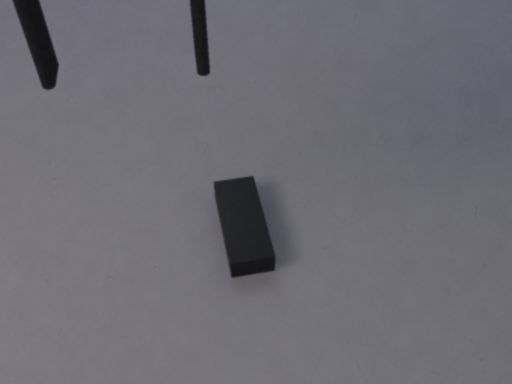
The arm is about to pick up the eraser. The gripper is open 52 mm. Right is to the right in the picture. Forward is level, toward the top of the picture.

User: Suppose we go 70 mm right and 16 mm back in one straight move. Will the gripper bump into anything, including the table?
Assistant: No
